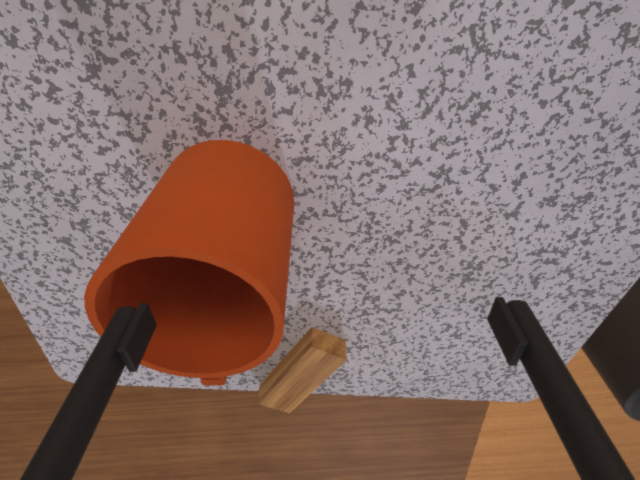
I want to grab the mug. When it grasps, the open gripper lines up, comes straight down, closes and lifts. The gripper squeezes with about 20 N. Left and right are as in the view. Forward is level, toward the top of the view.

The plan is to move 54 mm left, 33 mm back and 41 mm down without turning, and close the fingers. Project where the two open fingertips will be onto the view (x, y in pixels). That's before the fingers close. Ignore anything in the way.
(82, 293) and (310, 289)

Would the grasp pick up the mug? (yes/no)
yes
